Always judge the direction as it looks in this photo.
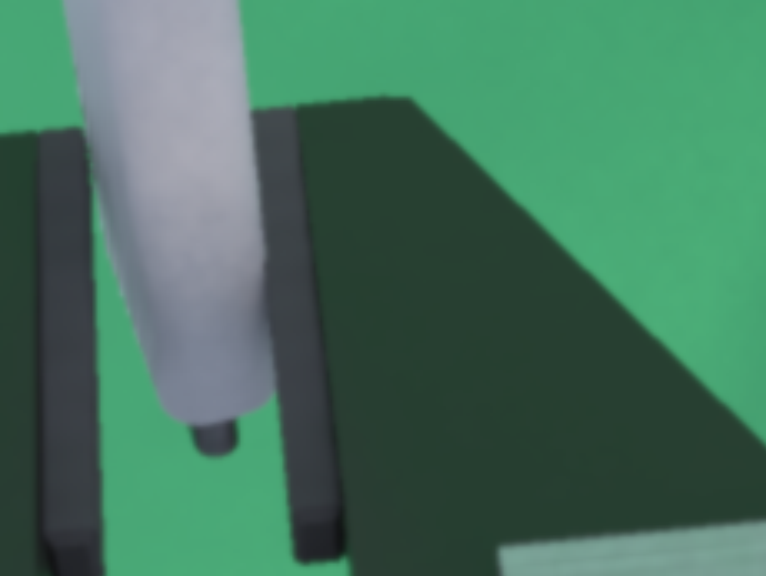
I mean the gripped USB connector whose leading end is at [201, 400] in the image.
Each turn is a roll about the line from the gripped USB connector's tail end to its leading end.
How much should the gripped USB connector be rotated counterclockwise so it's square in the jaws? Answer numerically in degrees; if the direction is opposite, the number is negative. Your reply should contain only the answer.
-12
